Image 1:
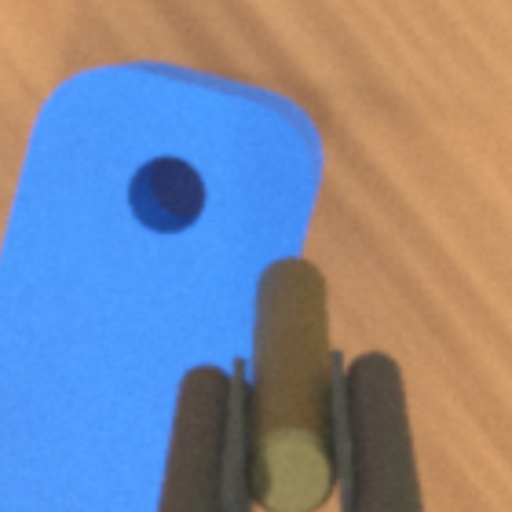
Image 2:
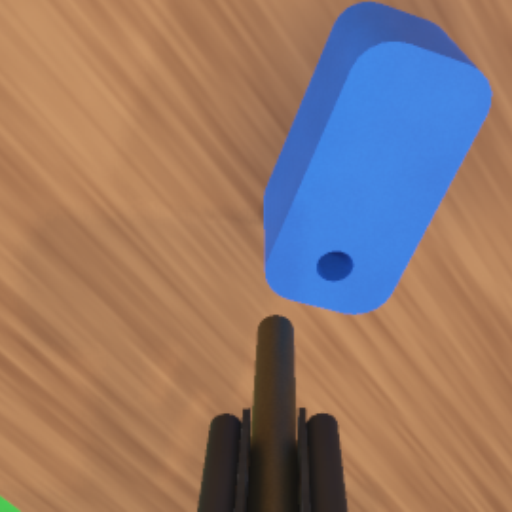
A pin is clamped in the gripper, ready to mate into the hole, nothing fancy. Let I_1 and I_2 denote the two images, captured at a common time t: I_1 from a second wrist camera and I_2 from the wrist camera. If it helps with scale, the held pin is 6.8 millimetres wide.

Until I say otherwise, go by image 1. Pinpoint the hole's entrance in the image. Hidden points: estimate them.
(166, 195)

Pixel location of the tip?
(291, 289)

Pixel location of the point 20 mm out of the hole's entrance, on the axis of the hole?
(141, 215)

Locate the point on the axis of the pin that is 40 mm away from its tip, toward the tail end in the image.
(290, 463)

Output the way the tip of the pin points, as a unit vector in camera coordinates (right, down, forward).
[0.00, -0.18, 0.98]

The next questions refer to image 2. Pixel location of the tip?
(275, 329)

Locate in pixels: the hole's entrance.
(334, 266)

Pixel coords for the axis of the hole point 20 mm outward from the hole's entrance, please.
(346, 334)

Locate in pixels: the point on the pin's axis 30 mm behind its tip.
(273, 469)

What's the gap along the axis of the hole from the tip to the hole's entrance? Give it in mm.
25.4 mm

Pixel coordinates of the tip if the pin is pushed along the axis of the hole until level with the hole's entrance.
(272, 241)

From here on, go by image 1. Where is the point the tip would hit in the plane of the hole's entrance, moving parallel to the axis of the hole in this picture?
(304, 253)

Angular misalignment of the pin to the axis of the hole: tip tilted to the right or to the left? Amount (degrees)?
Left, 3 deg

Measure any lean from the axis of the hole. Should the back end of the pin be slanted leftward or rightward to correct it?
It should be slanted leftward.

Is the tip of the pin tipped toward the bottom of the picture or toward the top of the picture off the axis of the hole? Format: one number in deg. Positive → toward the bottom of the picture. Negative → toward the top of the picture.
-10

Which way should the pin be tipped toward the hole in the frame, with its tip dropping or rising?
dropping

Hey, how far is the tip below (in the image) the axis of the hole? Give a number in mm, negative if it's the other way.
6.3

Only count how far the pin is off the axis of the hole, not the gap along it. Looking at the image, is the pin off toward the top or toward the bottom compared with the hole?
It's off toward the bottom of the image.

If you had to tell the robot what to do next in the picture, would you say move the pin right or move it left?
I'd say move it left.

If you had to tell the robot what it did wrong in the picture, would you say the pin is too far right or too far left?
I'd say it's too far right.
